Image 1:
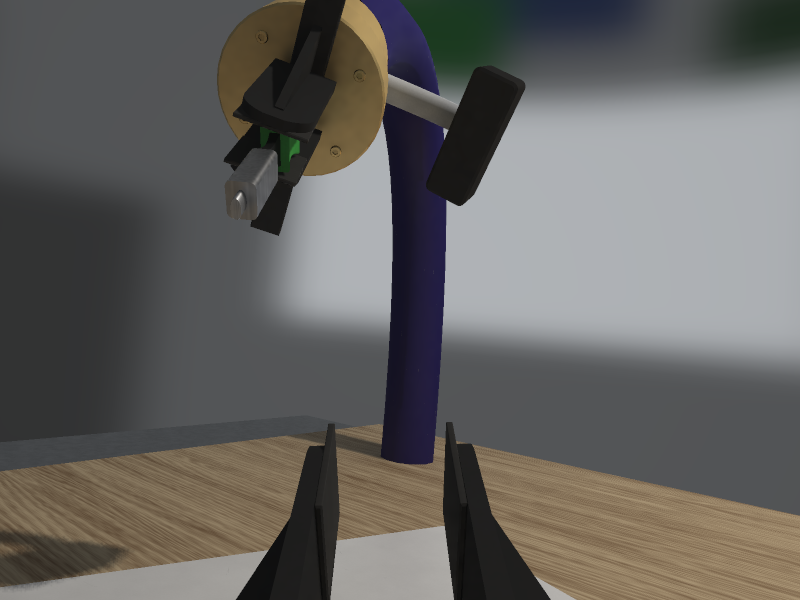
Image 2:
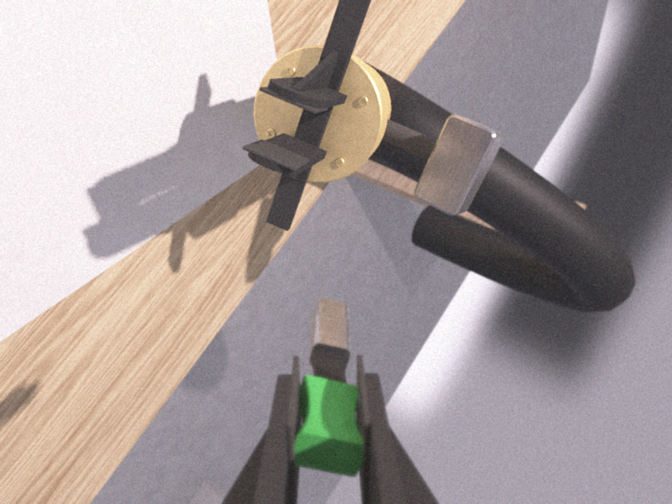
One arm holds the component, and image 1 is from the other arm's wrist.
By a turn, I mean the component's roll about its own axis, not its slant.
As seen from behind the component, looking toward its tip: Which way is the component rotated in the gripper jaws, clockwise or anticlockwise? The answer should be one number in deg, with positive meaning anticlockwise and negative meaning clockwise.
-15
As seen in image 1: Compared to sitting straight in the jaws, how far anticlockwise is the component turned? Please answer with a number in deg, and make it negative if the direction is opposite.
15
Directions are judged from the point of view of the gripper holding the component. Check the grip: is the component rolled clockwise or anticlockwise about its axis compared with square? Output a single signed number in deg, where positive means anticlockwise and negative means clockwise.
-15
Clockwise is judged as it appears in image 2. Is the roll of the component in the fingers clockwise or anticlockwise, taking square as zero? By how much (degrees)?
clockwise, 15 degrees
